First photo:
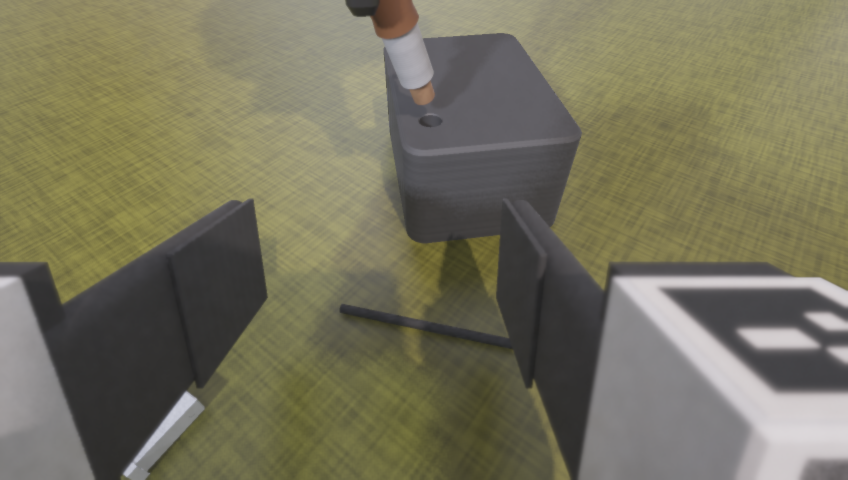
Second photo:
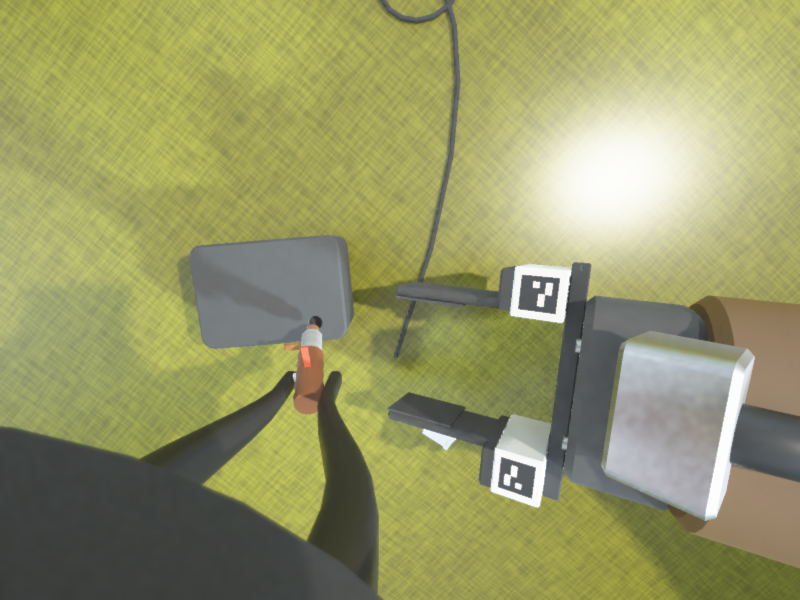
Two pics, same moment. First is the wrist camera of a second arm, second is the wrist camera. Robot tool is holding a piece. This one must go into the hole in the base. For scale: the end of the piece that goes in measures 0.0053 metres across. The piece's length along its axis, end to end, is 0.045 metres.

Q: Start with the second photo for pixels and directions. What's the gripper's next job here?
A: Tilt the piece's tail end 9° left and 17° toward the top of the picture, pivoting on its tip. Move the piece 1.5 mm toward the top of the picture. Then push it straight in.
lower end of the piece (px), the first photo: (424, 97)
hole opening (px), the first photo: (430, 120)
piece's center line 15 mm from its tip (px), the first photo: (403, 42)
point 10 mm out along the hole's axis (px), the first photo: (430, 82)
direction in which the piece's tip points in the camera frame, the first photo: [0.29, 0.50, 0.81]
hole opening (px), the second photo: (315, 322)
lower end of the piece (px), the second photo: (312, 329)
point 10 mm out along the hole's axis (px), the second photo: (310, 328)
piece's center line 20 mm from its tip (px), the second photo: (310, 357)
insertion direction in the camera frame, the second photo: [0.00, -0.14, 0.99]
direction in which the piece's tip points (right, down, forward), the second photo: [-0.16, -0.43, 0.89]
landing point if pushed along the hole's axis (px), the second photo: (315, 326)
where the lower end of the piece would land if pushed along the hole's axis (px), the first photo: (424, 120)
